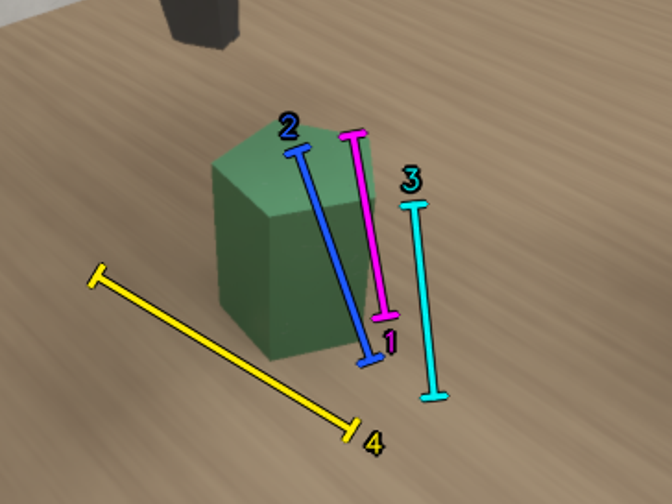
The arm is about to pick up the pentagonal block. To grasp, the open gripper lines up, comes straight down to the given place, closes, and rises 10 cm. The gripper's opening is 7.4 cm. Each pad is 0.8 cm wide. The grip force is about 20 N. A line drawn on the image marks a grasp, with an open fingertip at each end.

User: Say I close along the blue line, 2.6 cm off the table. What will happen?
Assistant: It's held firmly, and lifts cleanly.
